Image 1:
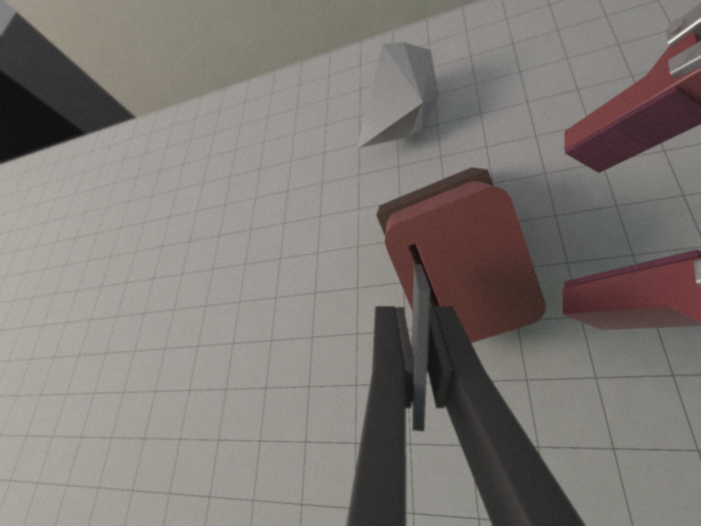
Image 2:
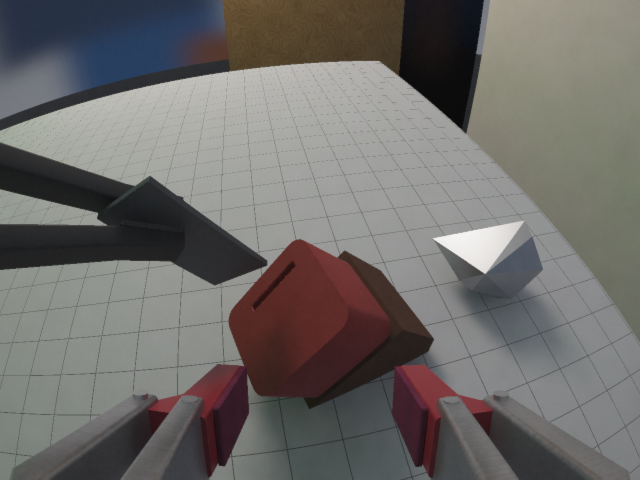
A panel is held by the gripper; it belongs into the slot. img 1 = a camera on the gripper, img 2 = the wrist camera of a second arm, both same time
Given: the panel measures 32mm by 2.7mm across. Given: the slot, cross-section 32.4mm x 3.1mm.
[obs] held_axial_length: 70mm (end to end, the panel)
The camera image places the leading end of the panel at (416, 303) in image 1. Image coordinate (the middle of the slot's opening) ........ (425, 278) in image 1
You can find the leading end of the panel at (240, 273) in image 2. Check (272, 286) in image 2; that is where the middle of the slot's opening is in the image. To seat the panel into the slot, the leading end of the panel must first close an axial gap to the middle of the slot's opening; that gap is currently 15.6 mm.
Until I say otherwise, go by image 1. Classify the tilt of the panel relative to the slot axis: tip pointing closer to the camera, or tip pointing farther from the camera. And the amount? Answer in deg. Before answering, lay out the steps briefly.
Tip at (416, 303)
50 mm back along its center line: (419, 337)
If it were straight, that would be at (424, 370)
The difference has a component of 32.3 px closer to the camera
At about 3.31 px/mm, that's 32.3 / 3.31 = 9.8 mm
Its tail end leans asin(9.8 / 50) = 11° that way, so its tip points farther from the camera
Final answer: farther, 11 deg

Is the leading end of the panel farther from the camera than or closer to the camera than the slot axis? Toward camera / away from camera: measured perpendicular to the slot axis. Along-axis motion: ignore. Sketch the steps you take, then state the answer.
Image 1: tip at (416, 303), slot at (425, 278)
Image 2: tip at (240, 273), slot at (272, 286)
Let g be the gap along the axis, d the offset away from image 1's camera, and s the offset to the right in image 1
s ≈ -5.7 mm
In image 1 it looks 8.9 mm out along the axis: 0.31 g + 0.95 d + 0.05 s = 8.9
In image 2 it looks 16.5 mm out along the axis: 0.75 g + 0.46 d - 0.48 s = 16.5
Solving: g = 15.5 mm, d = 4.6 mm
Final answer: farther

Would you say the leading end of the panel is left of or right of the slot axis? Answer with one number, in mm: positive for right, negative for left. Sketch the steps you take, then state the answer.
Tip at (416, 303), slot at (425, 278)
Gap along the axis ≈ 15.6 mm
Pushed straight in, it lands at (414, 290)
Its miss has a component of 13.1 px left
Scale that way ≈ 2.31 px/mm
Offset = 13.1 / 2.31 = 5.7 mm
Final answer: -5.7

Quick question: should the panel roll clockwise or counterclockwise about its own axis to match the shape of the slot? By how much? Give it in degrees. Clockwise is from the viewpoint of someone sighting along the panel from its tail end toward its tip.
counterclockwise, 23 deg
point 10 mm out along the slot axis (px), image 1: (427, 286)
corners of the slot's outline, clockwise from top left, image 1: (408, 246), (415, 243), (441, 310), (435, 312)
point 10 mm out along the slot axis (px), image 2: (257, 281)
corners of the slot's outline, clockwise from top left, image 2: (292, 261), (294, 265), (253, 310), (251, 305)
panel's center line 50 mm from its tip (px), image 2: (160, 224)
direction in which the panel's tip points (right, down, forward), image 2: [0.46, 0.42, 0.78]
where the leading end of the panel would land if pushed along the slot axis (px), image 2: (263, 282)
